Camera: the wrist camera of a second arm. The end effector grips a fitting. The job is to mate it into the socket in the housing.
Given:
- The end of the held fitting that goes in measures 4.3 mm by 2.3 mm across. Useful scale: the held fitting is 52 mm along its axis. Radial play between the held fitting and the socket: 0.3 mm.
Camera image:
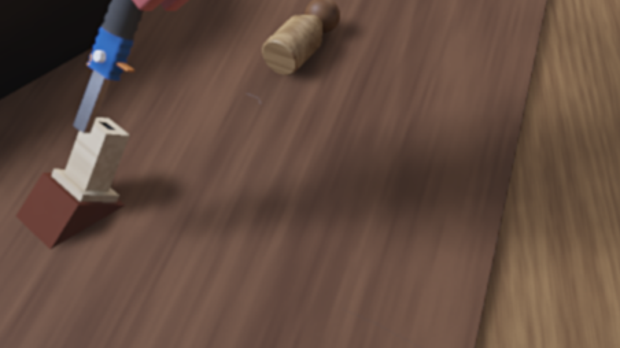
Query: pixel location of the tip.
(81, 129)

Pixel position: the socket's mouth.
(107, 125)

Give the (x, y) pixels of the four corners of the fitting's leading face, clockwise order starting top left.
(72, 125), (80, 126), (90, 134), (83, 133)

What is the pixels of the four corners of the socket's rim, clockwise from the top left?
(97, 121), (106, 122), (117, 130), (108, 129)

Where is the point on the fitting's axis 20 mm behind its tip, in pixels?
(110, 54)

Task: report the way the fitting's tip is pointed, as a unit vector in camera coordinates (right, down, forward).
[-0.39, 0.89, 0.25]

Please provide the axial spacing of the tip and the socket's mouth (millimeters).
1.5

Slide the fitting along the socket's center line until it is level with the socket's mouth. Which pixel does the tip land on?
(79, 135)

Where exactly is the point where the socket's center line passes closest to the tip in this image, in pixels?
(109, 120)

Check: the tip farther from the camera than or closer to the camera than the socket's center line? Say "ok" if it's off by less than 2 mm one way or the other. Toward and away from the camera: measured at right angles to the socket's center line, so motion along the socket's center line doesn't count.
Closer

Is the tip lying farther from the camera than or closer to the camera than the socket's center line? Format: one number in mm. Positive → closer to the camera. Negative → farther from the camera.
14.4

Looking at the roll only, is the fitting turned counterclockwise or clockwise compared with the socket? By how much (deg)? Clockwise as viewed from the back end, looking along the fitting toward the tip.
Hard to tell from this view: somewhere between 2° clockwise and 34° counterclockwise. I'd look again from closer, or from another side.
